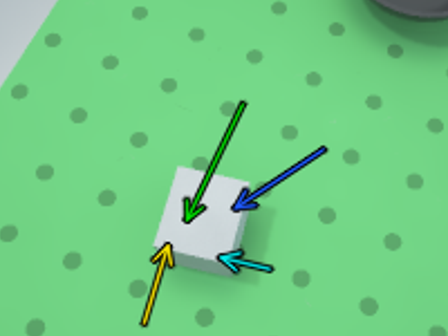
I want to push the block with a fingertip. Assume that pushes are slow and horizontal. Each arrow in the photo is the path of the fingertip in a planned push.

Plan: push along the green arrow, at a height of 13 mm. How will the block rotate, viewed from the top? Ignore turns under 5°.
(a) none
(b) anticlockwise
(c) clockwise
b
